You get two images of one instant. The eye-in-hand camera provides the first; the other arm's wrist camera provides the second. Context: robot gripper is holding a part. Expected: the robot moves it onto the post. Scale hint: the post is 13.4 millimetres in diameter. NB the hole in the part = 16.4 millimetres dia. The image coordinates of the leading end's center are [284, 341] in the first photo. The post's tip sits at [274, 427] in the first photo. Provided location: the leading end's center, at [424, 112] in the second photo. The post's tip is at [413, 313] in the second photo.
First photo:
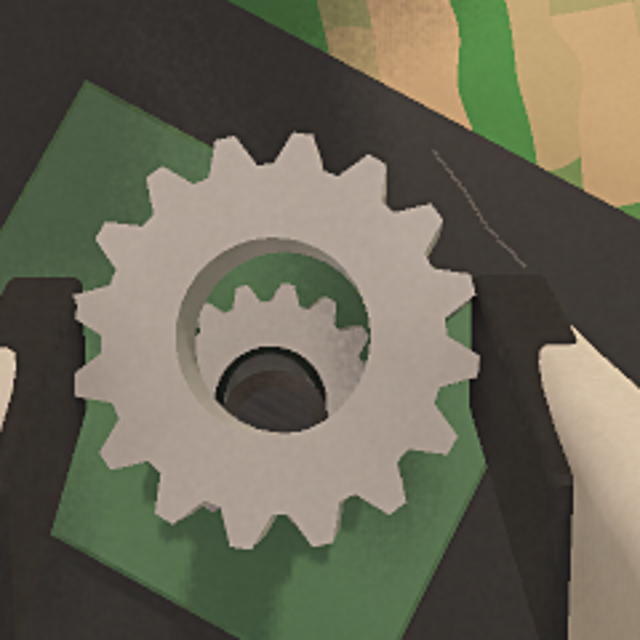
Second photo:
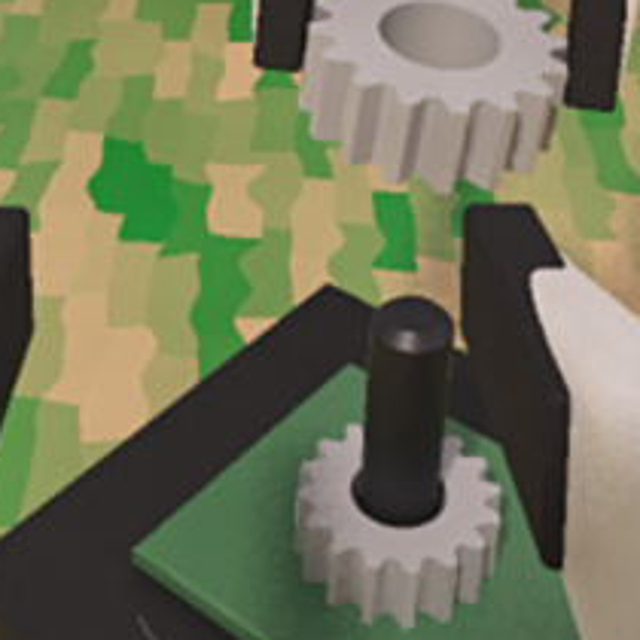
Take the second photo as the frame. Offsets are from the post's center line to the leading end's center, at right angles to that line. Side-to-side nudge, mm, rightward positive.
0.8 mm

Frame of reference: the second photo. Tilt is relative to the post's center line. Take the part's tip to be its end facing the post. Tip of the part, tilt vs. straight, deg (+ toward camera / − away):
-5°

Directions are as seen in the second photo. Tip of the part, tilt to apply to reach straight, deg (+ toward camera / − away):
5°

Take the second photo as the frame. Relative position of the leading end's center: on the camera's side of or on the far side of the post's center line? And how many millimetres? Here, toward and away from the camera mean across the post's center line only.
camera's side, 11.6 mm

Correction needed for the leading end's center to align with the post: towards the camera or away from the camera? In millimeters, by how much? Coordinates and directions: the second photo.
away, 11.6 mm

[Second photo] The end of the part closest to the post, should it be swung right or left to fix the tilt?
It should be swung right.

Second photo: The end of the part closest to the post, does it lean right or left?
It leans left.
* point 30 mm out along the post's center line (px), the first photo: [279, 455]
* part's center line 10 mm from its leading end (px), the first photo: [275, 336]
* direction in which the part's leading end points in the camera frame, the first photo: [0.07, 0.21, 0.98]
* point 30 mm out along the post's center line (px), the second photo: [427, 152]
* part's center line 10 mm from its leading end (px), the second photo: [436, 51]
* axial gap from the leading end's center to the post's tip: 43.8 mm
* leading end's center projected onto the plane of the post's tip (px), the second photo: [404, 362]
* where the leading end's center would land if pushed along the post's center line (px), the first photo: [276, 328]

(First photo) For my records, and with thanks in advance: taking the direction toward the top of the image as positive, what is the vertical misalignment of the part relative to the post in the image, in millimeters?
+11.6 mm
